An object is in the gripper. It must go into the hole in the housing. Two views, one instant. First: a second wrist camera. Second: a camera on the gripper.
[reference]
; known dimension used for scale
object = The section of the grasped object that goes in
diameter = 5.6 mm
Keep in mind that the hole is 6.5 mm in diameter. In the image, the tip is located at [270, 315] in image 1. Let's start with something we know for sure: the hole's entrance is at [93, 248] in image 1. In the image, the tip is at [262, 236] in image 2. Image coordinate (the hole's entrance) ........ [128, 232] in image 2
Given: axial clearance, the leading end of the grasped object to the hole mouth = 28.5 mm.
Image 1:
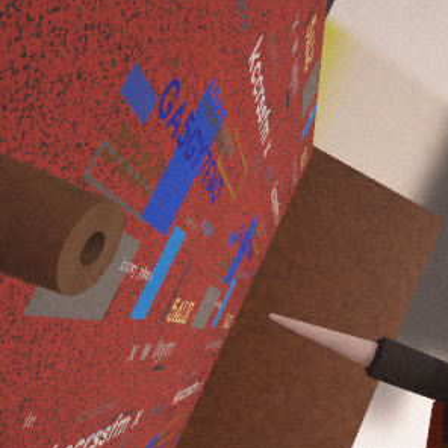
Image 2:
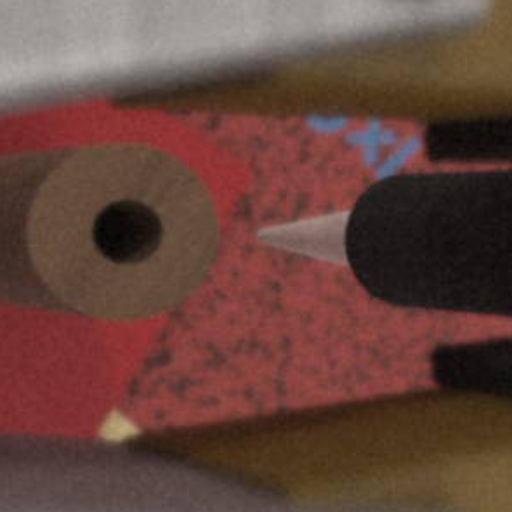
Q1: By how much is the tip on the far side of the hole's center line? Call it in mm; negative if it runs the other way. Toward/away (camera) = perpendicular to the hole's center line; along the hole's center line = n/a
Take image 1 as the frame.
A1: +0.2
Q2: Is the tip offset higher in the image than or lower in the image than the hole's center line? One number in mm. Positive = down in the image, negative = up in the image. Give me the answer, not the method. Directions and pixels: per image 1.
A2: -0.2
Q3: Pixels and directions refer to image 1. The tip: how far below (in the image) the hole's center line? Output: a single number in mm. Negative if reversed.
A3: -0.2
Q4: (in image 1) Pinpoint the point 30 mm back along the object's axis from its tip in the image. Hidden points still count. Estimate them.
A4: [408, 369]
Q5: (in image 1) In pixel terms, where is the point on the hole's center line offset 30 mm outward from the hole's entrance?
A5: [277, 319]
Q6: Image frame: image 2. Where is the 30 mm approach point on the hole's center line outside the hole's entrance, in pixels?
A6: [267, 235]
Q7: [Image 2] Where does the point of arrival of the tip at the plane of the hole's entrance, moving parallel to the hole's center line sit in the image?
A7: [131, 232]
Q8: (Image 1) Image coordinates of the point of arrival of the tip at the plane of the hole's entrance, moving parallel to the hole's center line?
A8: [94, 248]
